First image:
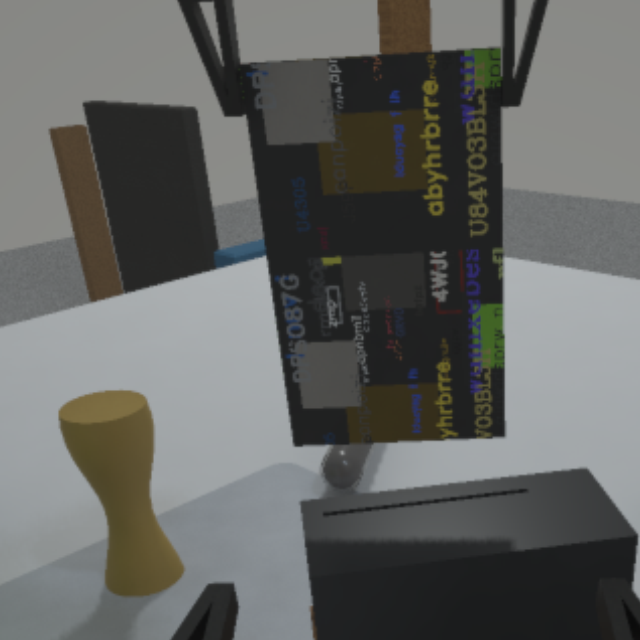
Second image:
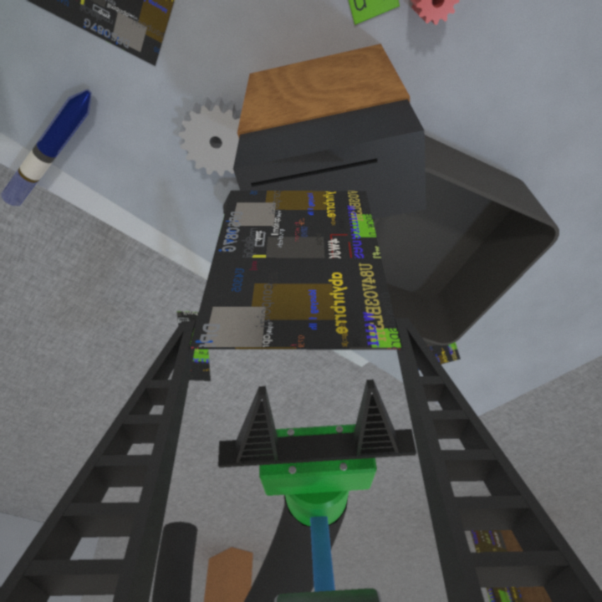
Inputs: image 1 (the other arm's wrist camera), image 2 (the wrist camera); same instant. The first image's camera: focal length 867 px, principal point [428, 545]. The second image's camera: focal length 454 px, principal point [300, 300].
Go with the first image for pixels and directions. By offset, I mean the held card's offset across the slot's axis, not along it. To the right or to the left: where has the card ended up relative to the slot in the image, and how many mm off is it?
To the left, 6.5 mm

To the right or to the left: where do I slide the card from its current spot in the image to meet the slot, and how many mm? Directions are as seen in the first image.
To the right, 6.5 mm

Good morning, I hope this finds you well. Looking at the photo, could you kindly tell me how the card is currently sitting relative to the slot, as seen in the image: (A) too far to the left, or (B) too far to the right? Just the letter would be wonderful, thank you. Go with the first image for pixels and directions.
A

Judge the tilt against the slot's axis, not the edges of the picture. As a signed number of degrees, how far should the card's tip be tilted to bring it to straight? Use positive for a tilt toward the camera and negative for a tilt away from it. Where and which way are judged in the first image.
-2°

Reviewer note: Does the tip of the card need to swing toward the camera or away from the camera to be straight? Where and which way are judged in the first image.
The tip needs to swing 2° away from the camera.

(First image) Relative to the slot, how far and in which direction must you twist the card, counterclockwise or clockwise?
Twist it 12° counterclockwise.

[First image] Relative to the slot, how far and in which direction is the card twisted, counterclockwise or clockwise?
It's twisted 12° clockwise.

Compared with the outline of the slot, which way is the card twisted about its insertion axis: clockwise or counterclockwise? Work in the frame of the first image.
It's twisted clockwise.

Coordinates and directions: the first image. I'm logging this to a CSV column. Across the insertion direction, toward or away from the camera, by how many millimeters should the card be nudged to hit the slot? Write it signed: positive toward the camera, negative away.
1.2

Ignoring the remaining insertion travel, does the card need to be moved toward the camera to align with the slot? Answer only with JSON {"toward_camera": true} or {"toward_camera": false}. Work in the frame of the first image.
{"toward_camera": true}
